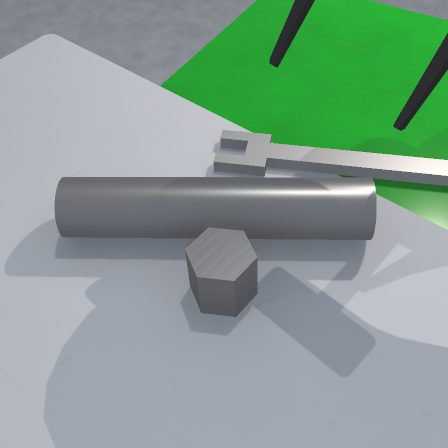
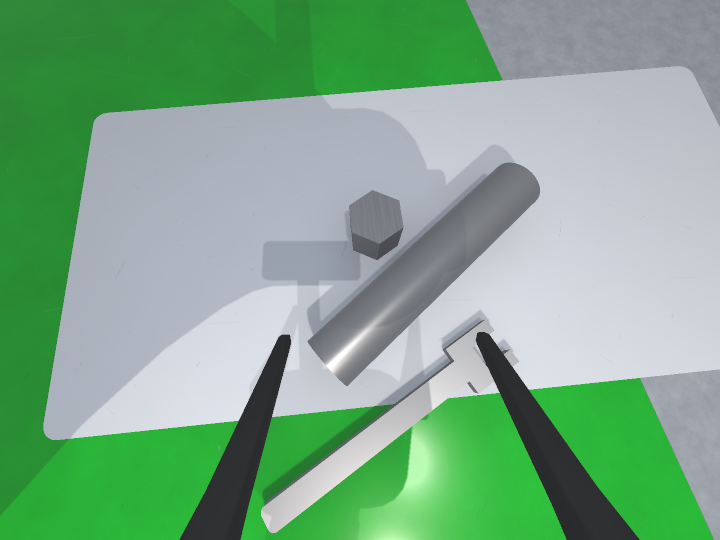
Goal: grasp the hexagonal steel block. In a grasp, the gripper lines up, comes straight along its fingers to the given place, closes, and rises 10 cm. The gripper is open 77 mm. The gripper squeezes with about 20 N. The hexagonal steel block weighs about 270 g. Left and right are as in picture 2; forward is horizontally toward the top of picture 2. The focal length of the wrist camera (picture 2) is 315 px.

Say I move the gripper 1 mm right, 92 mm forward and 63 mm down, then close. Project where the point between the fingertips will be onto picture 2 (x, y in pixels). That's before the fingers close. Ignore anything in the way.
[375, 207]

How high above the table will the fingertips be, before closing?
29 mm

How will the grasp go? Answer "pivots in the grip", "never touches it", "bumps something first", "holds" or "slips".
holds
